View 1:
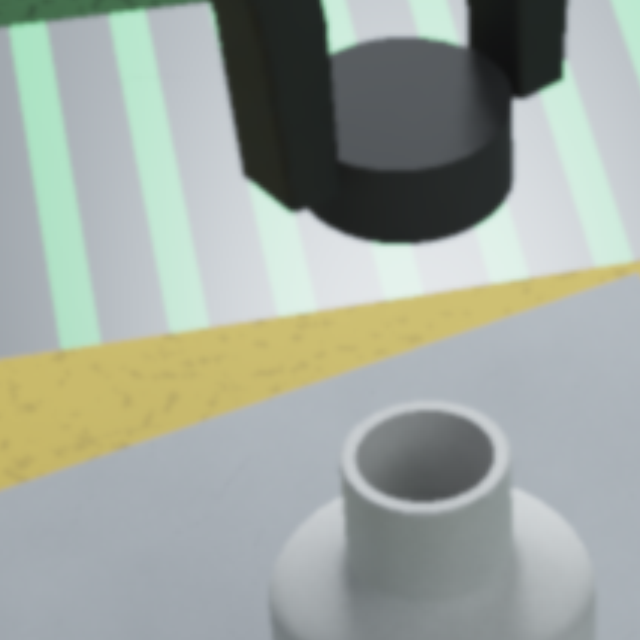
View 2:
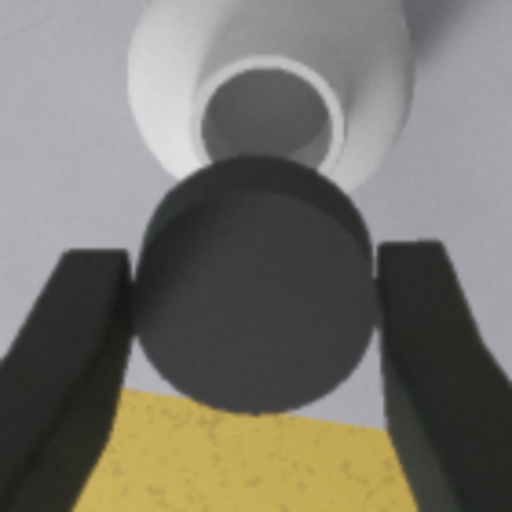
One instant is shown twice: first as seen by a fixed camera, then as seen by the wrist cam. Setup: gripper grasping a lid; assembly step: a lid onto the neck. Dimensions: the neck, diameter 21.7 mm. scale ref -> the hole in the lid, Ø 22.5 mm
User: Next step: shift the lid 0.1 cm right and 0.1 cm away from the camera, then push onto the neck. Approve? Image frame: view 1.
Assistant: Not yet. That move goes the wrong way. Move the lid 0.1 cm right and 0.1 cm towards the camera. Then push it straight on.
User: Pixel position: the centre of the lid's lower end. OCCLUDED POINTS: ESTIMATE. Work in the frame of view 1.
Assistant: (405, 178)
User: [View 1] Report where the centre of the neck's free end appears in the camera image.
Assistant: (425, 455)
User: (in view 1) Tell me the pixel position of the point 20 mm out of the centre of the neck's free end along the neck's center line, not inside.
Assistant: (418, 333)
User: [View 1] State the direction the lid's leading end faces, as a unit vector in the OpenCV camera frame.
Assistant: [0.00, 0.71, 0.70]
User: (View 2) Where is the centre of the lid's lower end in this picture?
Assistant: (257, 264)
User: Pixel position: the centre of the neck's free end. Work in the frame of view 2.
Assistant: (267, 130)
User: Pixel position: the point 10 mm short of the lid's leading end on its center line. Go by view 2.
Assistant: (254, 302)
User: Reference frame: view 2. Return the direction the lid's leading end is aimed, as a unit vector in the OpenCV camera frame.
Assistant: [-0.01, -0.39, 0.92]
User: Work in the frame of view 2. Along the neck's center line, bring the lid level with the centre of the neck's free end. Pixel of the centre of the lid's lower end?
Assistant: (267, 137)
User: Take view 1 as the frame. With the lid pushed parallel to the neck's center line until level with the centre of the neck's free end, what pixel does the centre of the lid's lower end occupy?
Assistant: (420, 451)
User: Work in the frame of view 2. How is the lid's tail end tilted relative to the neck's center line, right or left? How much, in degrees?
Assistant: 0°
